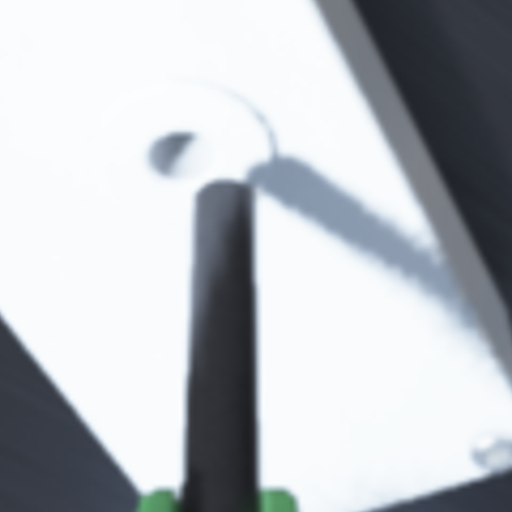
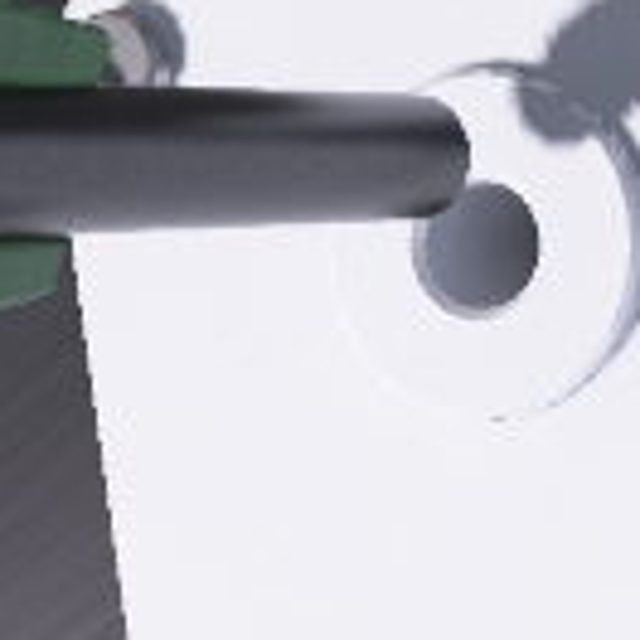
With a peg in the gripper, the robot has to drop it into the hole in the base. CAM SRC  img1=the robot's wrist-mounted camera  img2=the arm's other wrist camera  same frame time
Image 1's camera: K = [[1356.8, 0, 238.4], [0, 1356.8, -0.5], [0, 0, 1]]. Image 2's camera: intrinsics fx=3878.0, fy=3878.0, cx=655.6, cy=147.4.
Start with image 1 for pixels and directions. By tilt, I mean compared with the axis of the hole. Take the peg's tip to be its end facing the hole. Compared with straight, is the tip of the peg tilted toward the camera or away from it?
The tip is tilted 4.2° toward the camera.

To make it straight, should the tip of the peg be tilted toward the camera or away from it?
The tip should be tilted 4.2° away from the camera.

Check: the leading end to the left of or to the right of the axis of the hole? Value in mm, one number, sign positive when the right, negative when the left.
4.3

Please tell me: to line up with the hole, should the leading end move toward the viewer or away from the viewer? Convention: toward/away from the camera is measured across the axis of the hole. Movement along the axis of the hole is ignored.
away

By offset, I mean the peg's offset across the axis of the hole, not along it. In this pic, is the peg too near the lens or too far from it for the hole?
Too near

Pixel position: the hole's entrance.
(182, 160)

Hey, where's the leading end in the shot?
(224, 200)

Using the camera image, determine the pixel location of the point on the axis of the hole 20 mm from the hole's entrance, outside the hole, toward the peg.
(177, 300)

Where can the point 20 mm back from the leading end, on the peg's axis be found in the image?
(222, 366)

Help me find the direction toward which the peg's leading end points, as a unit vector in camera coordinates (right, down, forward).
[0.00, -0.60, 0.80]

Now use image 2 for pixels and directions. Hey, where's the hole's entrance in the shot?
(477, 244)

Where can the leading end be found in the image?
(412, 156)

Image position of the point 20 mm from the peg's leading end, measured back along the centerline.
(230, 157)

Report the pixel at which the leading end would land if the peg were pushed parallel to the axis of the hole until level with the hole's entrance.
(480, 161)

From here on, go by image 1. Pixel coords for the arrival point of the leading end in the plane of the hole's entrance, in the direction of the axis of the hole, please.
(224, 152)
